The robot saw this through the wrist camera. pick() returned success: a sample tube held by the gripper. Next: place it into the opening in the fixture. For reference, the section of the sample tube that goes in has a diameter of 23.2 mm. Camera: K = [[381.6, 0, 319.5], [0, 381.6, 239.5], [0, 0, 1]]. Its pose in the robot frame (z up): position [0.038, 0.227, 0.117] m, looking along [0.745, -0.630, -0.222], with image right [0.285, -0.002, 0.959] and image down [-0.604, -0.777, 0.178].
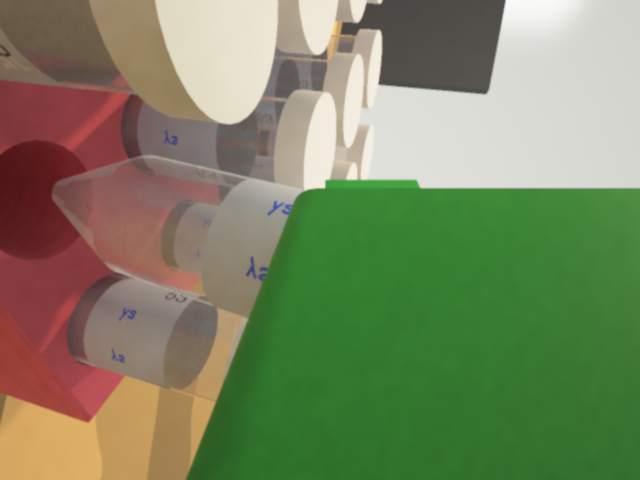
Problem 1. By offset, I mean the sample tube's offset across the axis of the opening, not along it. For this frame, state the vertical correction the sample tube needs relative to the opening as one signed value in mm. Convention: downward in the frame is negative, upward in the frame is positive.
-2.6 mm

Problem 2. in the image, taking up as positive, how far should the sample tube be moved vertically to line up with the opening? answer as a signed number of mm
-2.6 mm

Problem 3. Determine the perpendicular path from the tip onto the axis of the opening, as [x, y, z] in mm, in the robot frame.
[-3.6, -0.2, 0.0]

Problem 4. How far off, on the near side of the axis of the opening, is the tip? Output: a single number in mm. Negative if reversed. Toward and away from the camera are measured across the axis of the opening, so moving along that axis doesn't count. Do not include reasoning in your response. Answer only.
-2.6

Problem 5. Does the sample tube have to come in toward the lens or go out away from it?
in

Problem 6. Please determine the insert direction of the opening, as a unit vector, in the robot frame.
[0.00, 0.00, -1.00]

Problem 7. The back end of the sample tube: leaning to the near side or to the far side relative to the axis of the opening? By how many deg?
4° to the near side

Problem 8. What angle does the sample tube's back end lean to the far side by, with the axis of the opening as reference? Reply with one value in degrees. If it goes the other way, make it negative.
-4

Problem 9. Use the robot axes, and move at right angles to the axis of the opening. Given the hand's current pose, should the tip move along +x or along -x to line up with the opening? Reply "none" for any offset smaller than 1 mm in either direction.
-x
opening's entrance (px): (43, 201)
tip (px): (65, 192)
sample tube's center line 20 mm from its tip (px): (142, 215)
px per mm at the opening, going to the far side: 4.6
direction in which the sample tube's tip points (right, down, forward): [-0.93, -0.25, 0.29]
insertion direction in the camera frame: [-0.96, -0.18, 0.22]
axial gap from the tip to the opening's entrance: 1.9 mm
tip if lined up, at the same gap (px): (51, 203)
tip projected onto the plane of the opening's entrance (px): (57, 191)
